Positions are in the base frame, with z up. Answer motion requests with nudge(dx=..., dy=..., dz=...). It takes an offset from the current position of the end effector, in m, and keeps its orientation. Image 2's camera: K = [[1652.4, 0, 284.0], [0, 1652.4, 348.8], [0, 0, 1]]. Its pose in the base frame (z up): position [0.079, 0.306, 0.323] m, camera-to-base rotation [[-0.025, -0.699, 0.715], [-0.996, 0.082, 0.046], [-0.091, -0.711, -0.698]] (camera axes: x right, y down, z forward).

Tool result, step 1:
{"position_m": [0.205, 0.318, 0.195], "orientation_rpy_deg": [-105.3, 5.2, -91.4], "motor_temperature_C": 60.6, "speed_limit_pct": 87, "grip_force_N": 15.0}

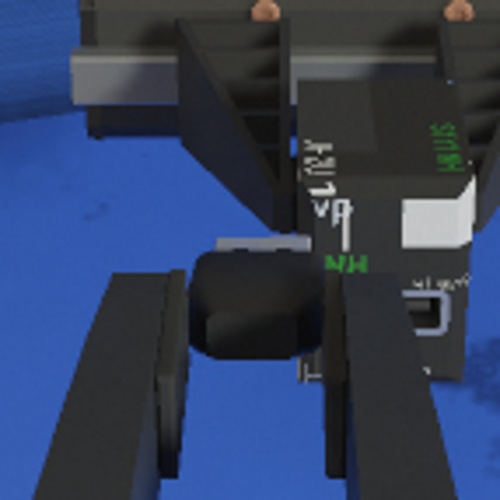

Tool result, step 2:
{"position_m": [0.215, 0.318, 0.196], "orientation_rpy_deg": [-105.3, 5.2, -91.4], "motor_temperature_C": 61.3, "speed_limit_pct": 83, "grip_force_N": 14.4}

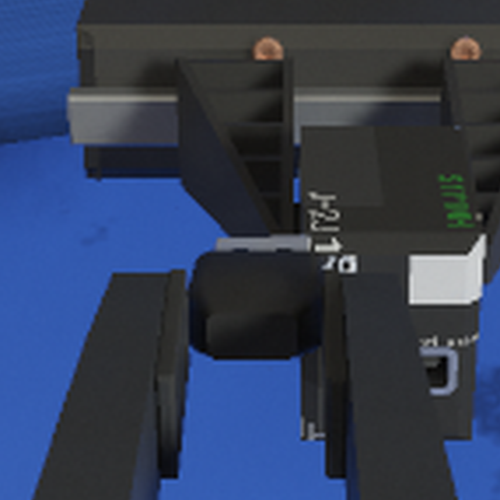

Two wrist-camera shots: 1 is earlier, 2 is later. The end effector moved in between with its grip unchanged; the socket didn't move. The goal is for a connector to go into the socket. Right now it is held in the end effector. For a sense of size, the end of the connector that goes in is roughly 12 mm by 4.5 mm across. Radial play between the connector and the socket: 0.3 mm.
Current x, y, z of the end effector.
[0.215, 0.318, 0.196]
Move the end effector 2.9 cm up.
nudge(dx=0.000, dy=0.000, dz=0.029)
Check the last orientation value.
[-105.3, 5.2, -91.4]
